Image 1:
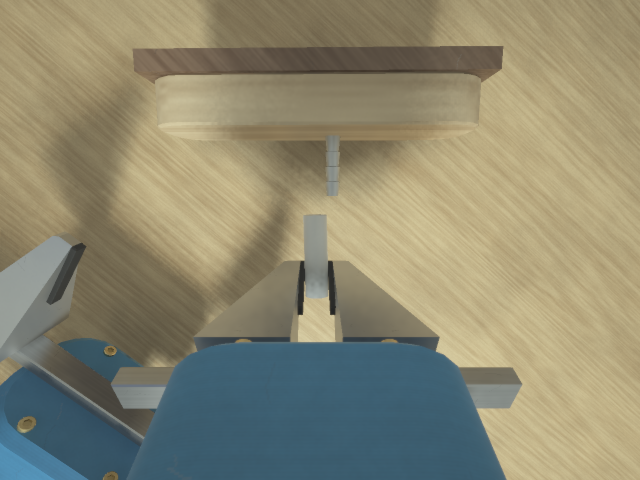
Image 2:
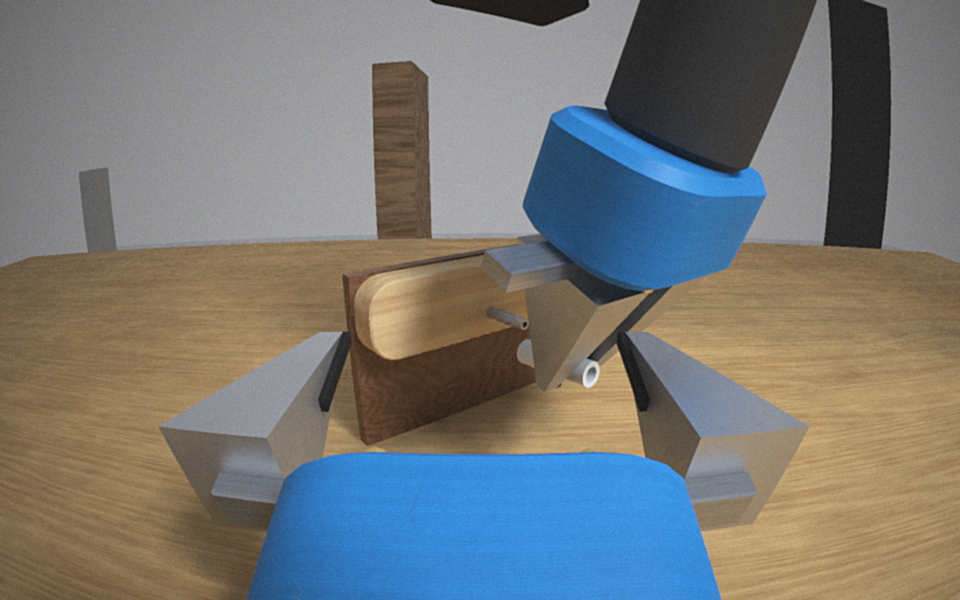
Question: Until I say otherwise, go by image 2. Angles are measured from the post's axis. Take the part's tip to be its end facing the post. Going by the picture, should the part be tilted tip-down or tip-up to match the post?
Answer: tip-up

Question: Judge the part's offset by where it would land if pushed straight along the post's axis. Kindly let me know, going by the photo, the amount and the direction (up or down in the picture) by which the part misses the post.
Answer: Down, 9.6 mm

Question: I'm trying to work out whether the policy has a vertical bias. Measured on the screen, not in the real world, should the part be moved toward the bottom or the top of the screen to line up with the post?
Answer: Top

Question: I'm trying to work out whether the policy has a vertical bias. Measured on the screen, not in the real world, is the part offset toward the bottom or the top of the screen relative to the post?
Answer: Bottom

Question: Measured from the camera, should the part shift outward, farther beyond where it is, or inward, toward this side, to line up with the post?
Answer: Outward

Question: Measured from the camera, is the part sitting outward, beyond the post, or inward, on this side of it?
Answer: Inward

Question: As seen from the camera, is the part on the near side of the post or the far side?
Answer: near
